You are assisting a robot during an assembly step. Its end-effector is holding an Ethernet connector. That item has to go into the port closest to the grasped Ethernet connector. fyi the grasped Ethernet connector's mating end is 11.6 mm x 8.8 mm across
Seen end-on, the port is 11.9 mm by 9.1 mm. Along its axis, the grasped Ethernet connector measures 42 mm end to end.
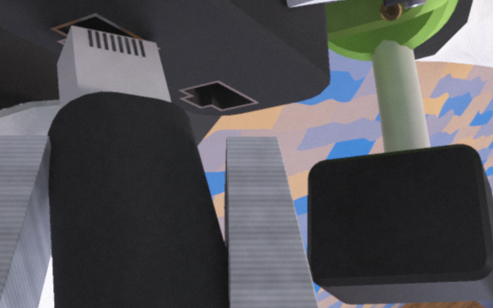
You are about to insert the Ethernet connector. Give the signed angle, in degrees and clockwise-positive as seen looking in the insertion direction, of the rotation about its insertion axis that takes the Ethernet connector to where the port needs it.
+29°
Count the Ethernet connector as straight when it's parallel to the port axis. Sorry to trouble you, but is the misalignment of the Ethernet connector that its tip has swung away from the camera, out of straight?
Yes
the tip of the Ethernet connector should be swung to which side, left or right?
right
